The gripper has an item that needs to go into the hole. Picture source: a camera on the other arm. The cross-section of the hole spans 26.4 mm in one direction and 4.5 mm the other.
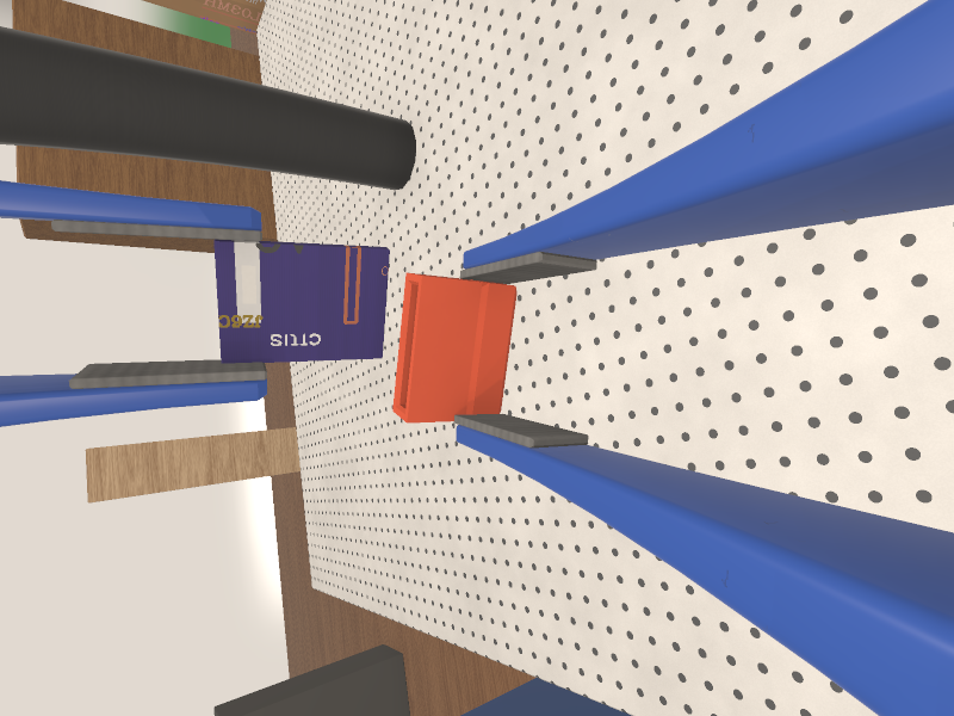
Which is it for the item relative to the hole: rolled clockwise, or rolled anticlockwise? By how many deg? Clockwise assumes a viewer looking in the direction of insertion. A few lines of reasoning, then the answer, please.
Across its leading end, its midline runs from (381, 356) to (388, 248)
Matched to the hole, that would run from (384, 359) to (386, 246)
So it's rolled about 11° clockwise
Answer: 11° clockwise
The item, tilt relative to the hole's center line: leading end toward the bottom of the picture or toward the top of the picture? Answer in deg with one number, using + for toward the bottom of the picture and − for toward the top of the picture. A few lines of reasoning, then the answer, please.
Leading end at (385, 304)
30 mm back along its center line: (229, 303)
If it were straight, that would be at (230, 292)
The difference has a component of 10.6 px toward the bottom of the picture
At about 5.38 px/mm, that's 10.6 / 5.38 = 2.0 mm
Its back end leans asin(2.0 / 30) = 4° that way, so its leading end points toward the top of the picture
Answer: -4
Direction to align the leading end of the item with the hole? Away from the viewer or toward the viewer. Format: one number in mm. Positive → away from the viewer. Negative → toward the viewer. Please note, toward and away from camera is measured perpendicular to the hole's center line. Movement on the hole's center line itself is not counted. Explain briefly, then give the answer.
Leading end at (385, 304), hole at (406, 347)
Gap along the axis ≈ 3.8 mm
Pushed straight in, it lands at (401, 305)
Its miss has a component of 6.5 px away from the viewer
Scale that way ≈ 1.75 px/mm
Offset = 6.5 / 1.75 = 3.7 mm
Answer: -3.7
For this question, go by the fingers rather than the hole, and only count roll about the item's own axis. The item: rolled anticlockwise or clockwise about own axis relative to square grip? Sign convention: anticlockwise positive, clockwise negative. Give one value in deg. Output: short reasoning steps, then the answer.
Across its leading end, its midline runs from (381, 356) to (388, 248)
Square in the fingers, that would run from (384, 360) to (385, 246)
So it's rolled about 12° clockwise
Answer: -12
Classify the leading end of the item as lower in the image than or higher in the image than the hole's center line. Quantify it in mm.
8.7 mm higher
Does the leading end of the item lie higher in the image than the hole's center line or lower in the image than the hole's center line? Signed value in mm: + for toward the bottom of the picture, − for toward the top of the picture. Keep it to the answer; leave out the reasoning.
-8.7
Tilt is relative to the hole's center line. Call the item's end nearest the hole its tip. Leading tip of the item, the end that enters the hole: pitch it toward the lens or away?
Away
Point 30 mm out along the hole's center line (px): (253, 341)
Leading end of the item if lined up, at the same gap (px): (389, 346)
